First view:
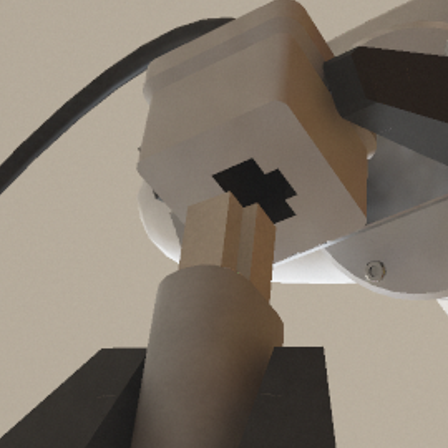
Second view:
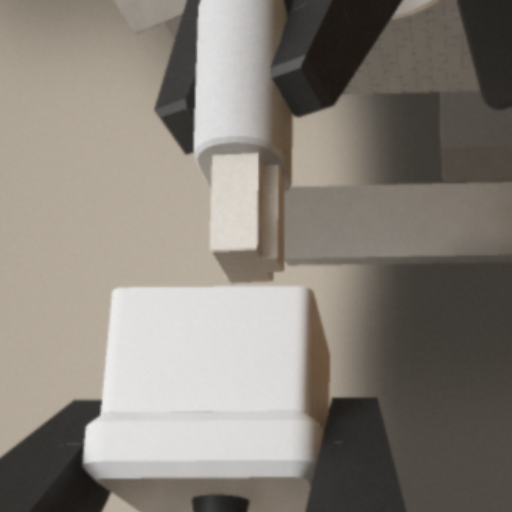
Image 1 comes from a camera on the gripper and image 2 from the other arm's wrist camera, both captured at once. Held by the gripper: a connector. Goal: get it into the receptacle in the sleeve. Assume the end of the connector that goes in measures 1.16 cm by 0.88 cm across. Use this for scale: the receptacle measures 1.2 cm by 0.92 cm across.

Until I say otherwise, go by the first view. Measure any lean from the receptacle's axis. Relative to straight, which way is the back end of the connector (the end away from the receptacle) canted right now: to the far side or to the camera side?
Far side
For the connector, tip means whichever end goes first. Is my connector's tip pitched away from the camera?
No.
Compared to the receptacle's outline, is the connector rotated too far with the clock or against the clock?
with
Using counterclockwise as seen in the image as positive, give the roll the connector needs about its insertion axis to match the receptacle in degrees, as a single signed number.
2
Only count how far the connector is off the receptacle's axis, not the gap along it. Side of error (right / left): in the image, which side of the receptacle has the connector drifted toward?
Left
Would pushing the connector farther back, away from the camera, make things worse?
No
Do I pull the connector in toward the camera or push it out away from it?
Push it out away from the camera, 3.8 mm.
